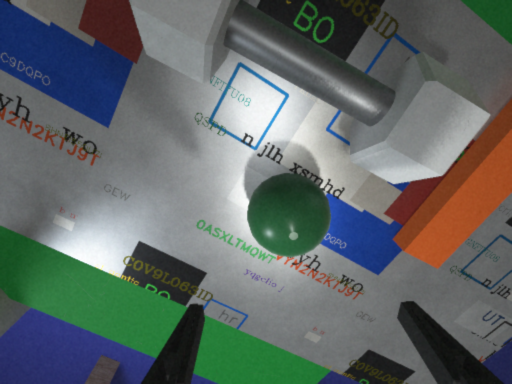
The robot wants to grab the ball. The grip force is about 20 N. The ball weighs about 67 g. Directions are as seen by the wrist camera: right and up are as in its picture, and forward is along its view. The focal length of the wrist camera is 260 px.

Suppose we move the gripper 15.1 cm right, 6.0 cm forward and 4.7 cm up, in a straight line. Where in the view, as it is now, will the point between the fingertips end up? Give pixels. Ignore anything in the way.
(505, 202)

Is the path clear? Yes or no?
Yes

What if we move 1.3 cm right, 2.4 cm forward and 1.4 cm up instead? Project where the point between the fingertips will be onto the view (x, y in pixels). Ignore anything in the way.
(317, 265)

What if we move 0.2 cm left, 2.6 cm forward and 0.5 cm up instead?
(289, 280)

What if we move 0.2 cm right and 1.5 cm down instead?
(304, 344)

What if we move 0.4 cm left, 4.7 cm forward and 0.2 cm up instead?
(282, 274)
